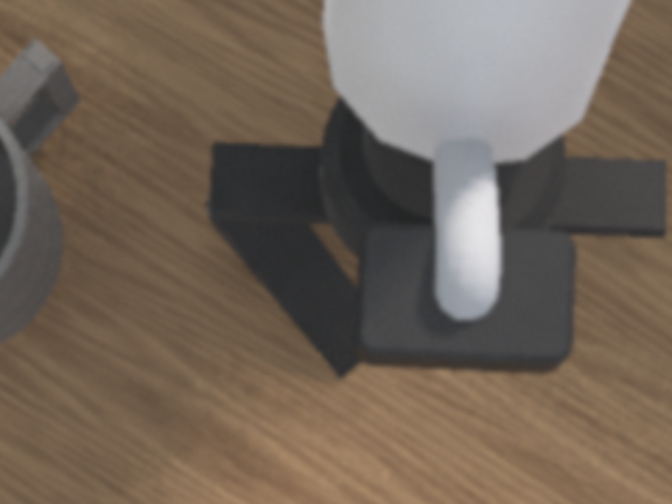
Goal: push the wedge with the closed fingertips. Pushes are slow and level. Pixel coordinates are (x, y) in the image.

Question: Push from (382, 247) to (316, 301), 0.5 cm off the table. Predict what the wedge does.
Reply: It slides, and turns clockwise by about 30° (seen from above).
